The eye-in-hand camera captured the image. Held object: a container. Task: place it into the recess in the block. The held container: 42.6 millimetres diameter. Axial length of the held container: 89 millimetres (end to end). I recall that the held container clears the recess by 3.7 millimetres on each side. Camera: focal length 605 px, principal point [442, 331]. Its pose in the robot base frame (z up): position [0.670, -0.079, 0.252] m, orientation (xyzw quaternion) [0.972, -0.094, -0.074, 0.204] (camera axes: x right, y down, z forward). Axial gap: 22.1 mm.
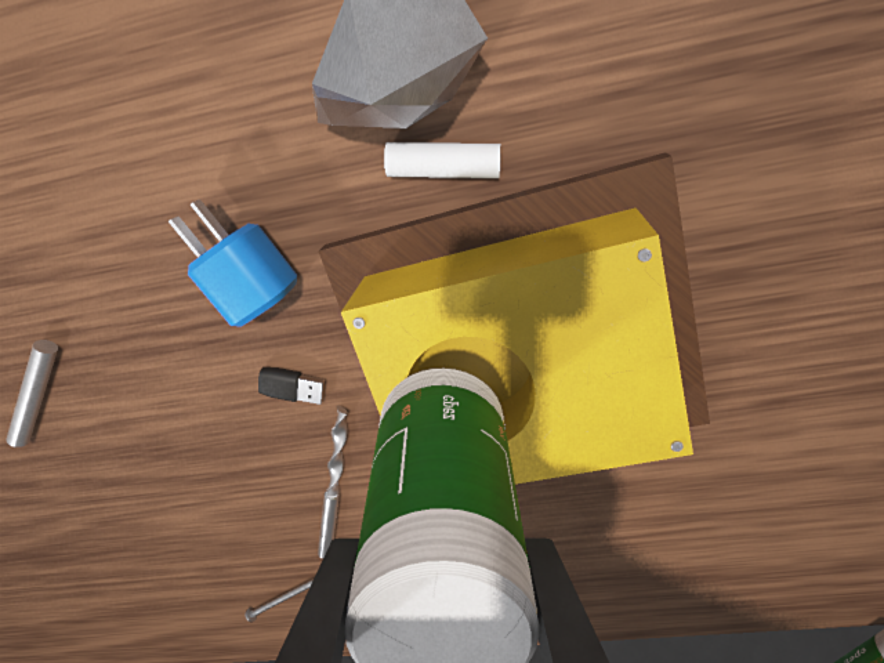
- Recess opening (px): [469, 395]
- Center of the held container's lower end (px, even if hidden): [441, 419]
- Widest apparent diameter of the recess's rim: 130 px
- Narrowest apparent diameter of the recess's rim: 112 px
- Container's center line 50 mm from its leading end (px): [441, 517]
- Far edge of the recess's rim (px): [460, 448]
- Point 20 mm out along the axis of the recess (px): [466, 424]
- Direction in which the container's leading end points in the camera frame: [0.00, -0.41, 0.91]
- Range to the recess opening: 23.4 cm
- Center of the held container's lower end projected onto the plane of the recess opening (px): [448, 388]
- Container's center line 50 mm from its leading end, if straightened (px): [422, 518]
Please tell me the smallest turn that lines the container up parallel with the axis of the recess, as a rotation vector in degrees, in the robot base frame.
[-1, -6, 0]
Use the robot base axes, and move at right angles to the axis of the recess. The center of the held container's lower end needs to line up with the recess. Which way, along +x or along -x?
+x
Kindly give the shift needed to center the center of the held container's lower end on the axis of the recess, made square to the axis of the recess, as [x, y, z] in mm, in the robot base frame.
[7.6, -4.4, 0.0]
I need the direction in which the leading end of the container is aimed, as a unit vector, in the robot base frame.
[-0.10, 0.02, -0.99]
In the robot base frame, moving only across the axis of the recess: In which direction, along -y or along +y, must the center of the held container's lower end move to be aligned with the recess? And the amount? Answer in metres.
-y, 0.0044 m
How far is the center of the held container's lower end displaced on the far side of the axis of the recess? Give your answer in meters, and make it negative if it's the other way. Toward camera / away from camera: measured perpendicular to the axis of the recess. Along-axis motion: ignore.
-0.0016
